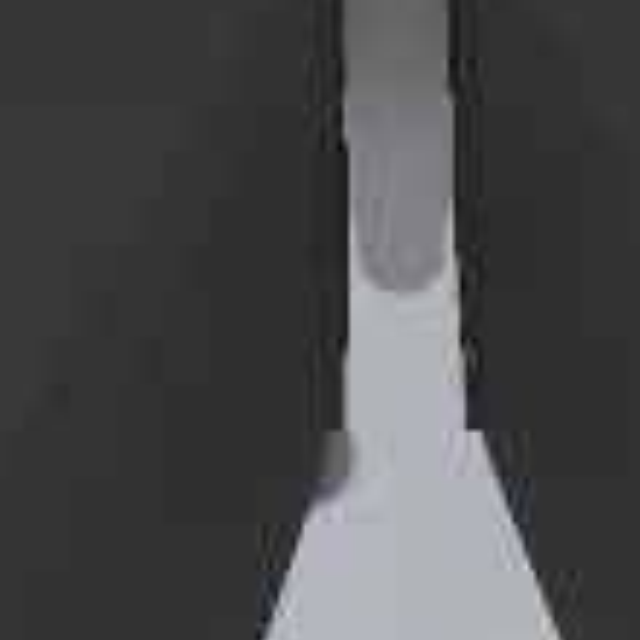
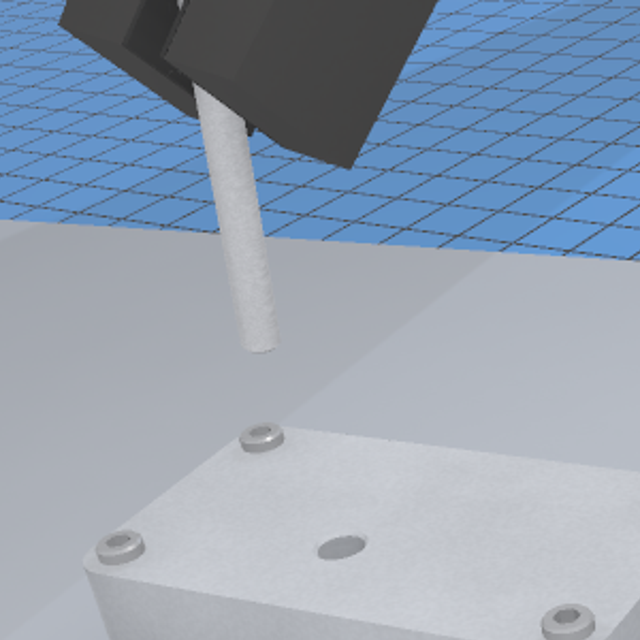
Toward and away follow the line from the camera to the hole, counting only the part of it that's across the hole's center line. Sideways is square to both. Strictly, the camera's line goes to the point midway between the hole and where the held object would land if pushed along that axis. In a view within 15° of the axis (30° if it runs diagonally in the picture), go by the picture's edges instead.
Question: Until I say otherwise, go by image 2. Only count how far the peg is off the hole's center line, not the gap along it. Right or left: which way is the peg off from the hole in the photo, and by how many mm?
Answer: Left, 3.3 mm
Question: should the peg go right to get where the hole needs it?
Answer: yes
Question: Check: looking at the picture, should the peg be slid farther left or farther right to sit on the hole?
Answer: Farther right
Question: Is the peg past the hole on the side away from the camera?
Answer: No
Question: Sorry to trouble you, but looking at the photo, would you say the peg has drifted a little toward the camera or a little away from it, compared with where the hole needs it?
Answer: toward
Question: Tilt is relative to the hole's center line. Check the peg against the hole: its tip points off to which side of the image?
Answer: Left
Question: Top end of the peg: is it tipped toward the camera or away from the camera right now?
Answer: toward
